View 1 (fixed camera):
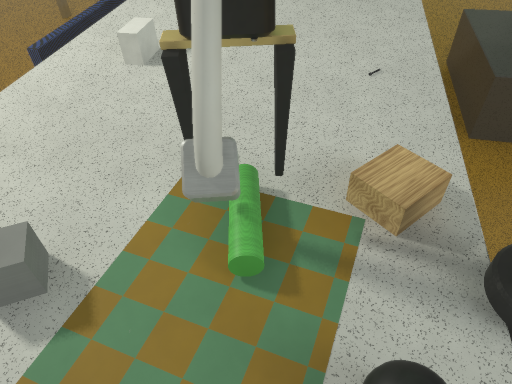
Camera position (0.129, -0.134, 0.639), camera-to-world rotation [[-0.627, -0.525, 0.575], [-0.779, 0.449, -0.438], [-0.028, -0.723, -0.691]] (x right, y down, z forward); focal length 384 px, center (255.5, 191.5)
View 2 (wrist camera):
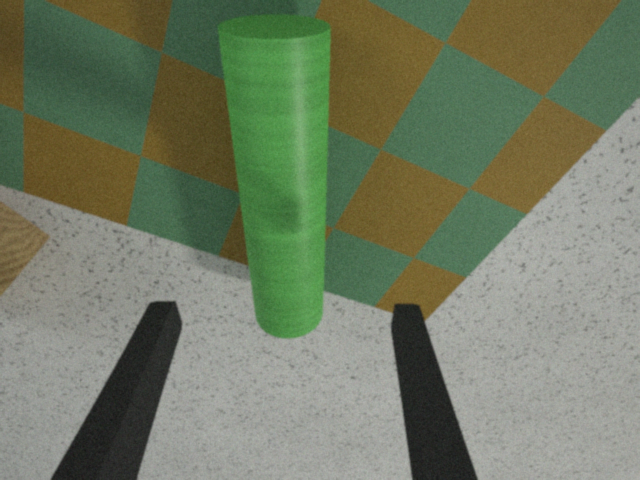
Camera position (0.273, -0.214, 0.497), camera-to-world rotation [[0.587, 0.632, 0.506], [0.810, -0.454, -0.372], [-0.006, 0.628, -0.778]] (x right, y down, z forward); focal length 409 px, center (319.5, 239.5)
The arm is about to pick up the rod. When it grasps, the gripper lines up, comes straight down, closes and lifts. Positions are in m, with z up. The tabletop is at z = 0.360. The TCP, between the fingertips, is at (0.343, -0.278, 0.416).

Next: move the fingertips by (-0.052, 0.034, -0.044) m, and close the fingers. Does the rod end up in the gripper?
Yes.

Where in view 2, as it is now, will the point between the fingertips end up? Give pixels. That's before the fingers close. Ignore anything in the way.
(275, 53)

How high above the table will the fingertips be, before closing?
0.011 m
